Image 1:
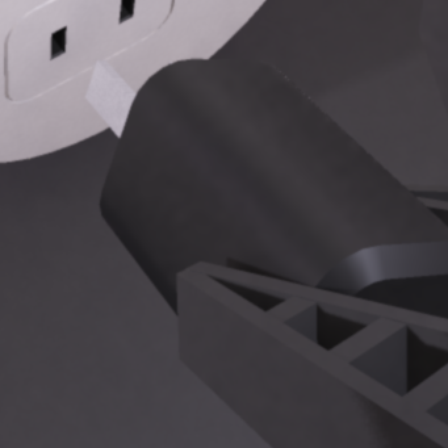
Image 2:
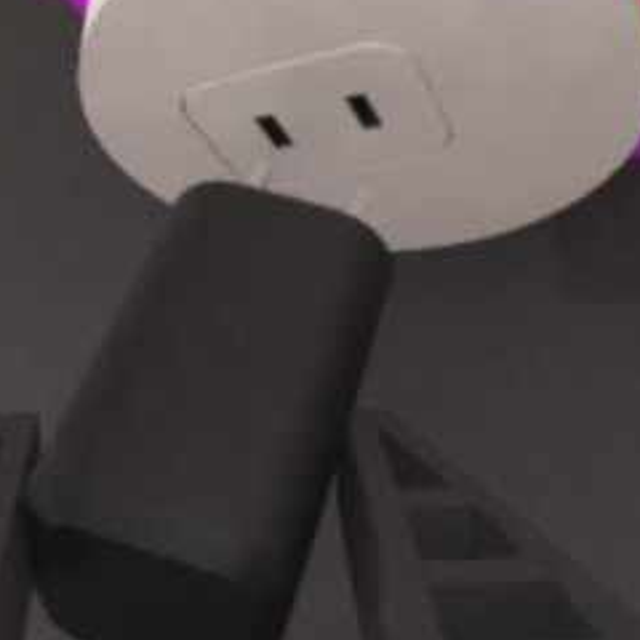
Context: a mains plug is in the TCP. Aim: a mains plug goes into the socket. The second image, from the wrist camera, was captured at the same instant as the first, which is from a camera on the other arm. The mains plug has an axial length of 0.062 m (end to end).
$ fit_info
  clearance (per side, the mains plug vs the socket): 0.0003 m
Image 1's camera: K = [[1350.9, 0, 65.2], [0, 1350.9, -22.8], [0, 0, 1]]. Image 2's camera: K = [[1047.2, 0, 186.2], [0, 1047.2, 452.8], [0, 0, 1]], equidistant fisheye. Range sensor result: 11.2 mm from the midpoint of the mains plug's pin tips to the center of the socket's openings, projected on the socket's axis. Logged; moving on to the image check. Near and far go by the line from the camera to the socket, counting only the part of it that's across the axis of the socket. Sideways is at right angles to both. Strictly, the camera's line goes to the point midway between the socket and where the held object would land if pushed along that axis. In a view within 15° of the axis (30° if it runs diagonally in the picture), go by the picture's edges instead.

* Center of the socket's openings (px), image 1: (93, 25)
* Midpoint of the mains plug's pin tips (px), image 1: (130, 78)
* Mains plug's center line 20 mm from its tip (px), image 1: (198, 153)
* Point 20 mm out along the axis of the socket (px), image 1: (168, 121)
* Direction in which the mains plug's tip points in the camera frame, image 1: [-0.43, -0.46, 0.78]
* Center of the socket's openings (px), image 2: (318, 121)
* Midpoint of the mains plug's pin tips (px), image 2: (311, 191)
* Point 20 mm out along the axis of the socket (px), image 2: (317, 252)
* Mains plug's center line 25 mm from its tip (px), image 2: (257, 328)
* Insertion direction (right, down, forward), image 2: [0.07, -0.95, 0.32]
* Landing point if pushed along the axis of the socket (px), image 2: (312, 120)
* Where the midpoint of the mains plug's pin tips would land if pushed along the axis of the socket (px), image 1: (89, 25)

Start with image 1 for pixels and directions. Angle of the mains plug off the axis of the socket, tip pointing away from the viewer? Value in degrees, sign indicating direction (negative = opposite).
22

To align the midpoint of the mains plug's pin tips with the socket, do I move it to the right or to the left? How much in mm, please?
0 mm

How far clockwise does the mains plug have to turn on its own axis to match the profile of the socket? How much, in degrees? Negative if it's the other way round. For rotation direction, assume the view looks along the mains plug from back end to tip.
-28

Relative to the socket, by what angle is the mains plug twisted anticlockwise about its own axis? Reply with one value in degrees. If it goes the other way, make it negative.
-28

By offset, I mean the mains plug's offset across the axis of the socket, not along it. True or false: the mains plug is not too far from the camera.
True

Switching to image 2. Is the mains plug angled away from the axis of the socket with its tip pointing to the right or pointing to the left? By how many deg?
13° right

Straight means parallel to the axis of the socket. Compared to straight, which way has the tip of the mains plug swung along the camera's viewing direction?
Away from the camera

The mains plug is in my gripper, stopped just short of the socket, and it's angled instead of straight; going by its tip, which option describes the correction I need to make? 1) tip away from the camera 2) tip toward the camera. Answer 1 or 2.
2
